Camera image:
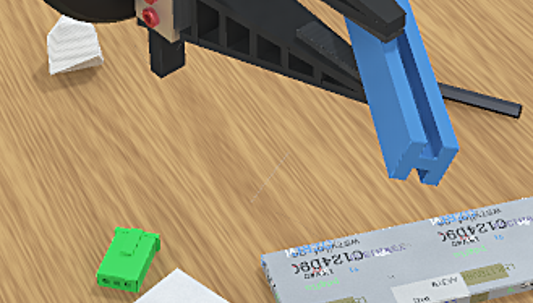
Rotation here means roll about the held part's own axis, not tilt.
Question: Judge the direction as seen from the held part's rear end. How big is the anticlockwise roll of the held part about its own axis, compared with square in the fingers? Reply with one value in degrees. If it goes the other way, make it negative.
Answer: 20
